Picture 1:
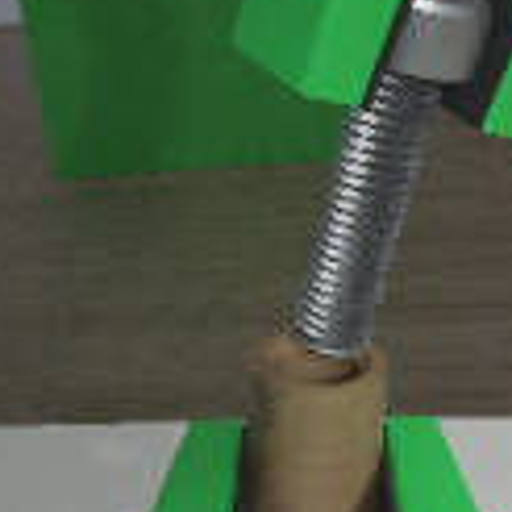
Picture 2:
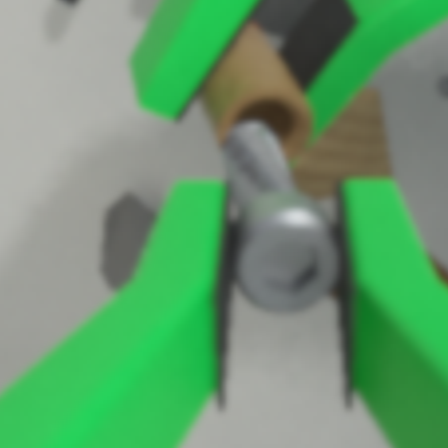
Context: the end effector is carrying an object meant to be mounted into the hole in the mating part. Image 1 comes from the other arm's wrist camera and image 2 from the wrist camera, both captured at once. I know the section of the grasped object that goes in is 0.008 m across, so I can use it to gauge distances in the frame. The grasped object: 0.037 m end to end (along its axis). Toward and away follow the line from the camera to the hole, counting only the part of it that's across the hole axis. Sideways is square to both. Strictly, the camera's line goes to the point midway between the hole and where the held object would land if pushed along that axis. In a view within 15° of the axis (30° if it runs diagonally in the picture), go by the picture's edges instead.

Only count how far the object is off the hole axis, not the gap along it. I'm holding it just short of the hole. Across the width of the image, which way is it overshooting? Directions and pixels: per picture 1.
To the right.
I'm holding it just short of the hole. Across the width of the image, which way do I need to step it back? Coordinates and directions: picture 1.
To the left.
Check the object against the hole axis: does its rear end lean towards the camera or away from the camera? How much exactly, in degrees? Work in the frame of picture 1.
towards, 5 deg
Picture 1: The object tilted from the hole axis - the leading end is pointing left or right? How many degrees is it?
left, 12 deg
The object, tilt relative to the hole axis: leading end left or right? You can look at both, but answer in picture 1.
left
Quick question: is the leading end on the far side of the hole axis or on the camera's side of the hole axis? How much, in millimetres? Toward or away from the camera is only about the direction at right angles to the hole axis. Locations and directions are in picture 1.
far side, 3 mm
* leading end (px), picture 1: [329, 337]
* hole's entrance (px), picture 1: [316, 359]
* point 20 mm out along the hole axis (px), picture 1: [319, 167]
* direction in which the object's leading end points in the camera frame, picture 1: [-0.22, 0.74, 0.63]
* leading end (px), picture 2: [248, 149]
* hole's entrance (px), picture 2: [266, 131]
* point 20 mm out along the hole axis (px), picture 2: [308, 208]
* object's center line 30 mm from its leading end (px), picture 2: [279, 239]
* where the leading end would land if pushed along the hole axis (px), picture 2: [247, 146]
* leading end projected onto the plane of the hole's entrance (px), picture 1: [329, 345]
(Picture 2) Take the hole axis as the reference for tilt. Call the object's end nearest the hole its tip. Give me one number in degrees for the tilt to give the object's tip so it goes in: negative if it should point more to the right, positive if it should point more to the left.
+3°
